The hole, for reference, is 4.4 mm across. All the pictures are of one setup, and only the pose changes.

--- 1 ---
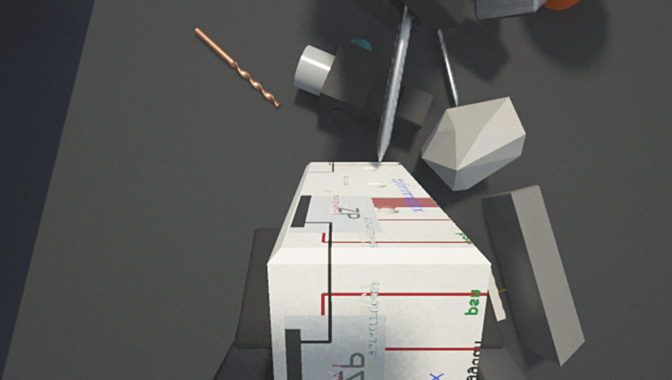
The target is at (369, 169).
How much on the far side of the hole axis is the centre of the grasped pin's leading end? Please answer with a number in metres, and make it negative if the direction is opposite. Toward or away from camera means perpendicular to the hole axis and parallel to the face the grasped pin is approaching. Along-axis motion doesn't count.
-0.0015
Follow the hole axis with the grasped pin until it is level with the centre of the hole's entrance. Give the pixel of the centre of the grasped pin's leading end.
(379, 170)
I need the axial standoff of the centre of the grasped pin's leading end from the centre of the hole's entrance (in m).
0.0027 m

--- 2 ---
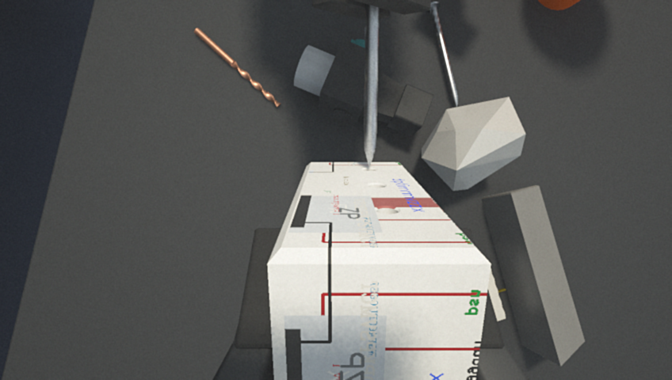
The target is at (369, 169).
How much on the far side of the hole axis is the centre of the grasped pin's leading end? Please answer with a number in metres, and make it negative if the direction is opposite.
0.0000
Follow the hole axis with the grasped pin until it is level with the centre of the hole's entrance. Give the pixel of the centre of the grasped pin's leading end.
(369, 169)
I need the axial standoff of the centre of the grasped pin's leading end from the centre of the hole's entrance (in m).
0.0013 m

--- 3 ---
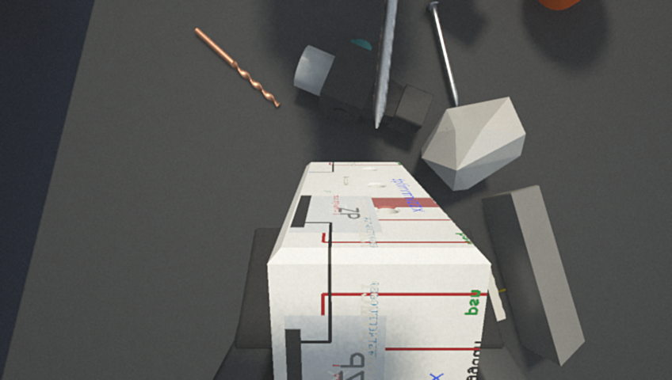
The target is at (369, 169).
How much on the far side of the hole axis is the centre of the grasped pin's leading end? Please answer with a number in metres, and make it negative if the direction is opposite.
0.0022
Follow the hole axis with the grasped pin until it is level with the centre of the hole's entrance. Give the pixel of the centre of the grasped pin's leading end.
(375, 167)
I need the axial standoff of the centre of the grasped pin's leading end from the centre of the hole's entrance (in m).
0.0125 m

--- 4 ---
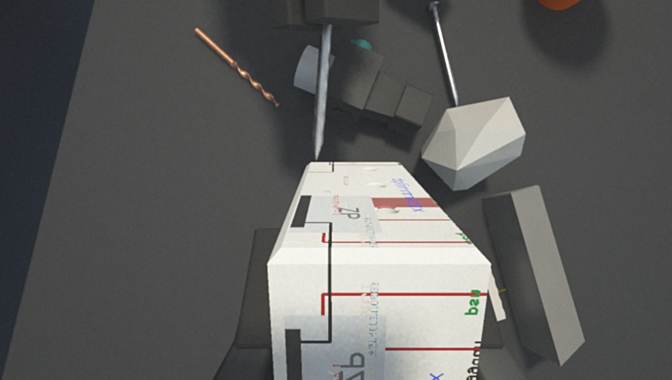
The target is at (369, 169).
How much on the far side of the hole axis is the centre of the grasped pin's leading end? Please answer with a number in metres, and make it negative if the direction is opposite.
0.0138
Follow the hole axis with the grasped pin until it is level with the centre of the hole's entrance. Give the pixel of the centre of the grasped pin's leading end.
(316, 160)
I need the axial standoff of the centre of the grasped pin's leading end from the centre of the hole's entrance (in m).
0.0002 m

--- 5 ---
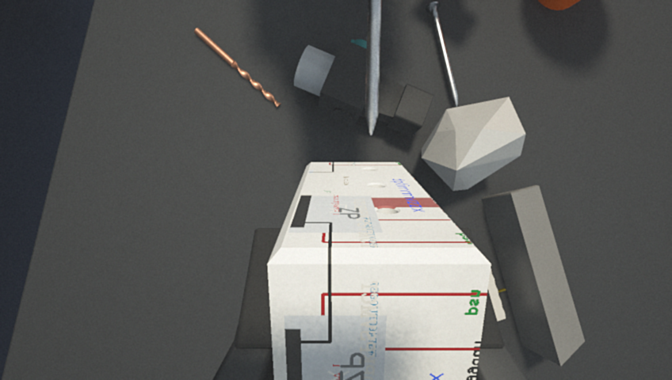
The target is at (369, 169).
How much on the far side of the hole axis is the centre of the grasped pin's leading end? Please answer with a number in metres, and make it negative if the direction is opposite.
-0.0002
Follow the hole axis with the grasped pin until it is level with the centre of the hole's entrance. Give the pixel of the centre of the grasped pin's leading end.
(370, 169)
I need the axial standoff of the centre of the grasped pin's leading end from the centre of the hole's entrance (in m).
0.0106 m

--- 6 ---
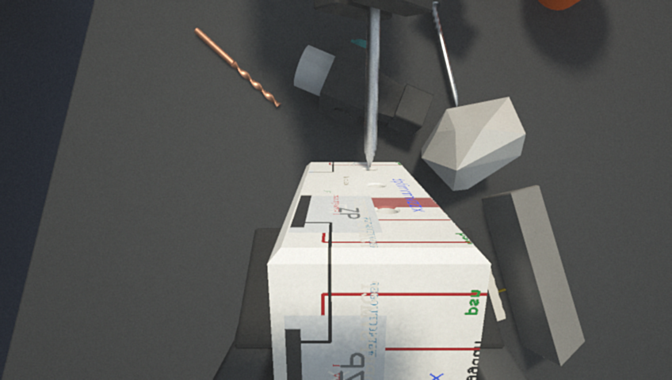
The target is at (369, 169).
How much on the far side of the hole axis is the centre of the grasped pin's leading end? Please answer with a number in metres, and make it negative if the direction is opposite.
0.0000
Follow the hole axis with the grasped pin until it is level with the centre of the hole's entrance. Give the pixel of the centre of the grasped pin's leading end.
(369, 169)
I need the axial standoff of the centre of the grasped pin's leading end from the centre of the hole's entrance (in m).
0.0006 m

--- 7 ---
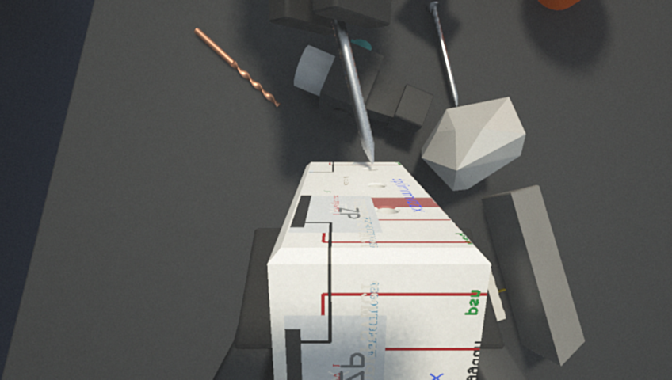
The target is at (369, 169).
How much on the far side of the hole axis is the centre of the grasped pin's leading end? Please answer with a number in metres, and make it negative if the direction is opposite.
-0.0005
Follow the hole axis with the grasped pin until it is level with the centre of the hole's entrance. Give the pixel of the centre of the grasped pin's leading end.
(372, 169)
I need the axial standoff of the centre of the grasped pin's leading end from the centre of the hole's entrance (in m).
0.0018 m

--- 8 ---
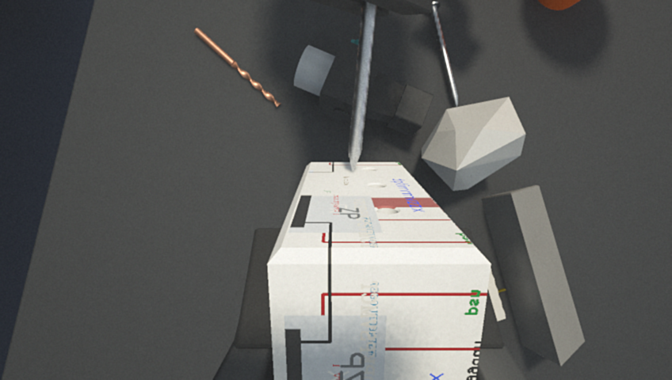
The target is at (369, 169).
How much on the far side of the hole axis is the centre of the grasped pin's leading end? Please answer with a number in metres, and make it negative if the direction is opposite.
-0.0053
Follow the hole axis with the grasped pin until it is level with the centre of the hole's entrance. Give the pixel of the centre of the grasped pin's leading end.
(352, 172)
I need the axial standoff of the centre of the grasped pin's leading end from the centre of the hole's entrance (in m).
0.0007 m
